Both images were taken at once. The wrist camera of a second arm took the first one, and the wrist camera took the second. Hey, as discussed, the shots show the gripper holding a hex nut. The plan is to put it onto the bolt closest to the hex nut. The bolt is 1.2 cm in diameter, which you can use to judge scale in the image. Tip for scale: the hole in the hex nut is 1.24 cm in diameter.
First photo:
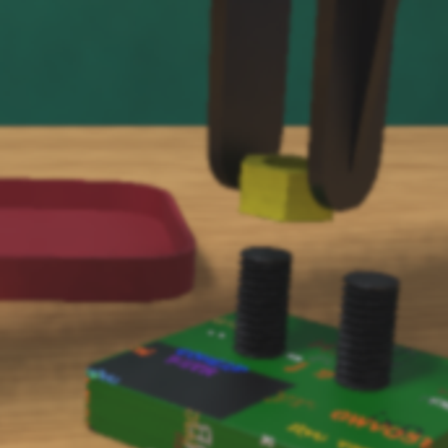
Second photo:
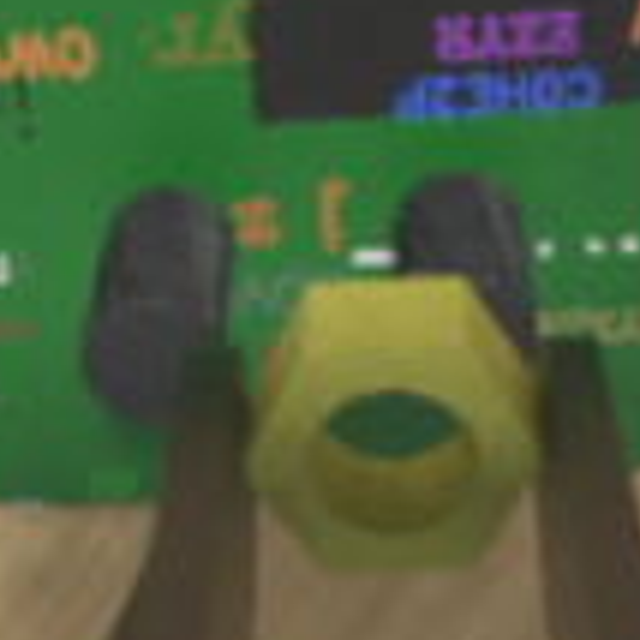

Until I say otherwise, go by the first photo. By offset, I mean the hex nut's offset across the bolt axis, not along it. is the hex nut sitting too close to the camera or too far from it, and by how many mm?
too close to the camera, 5.2 mm

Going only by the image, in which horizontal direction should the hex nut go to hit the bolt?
Leftward

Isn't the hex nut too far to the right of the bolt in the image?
Yes

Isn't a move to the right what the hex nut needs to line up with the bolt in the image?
No
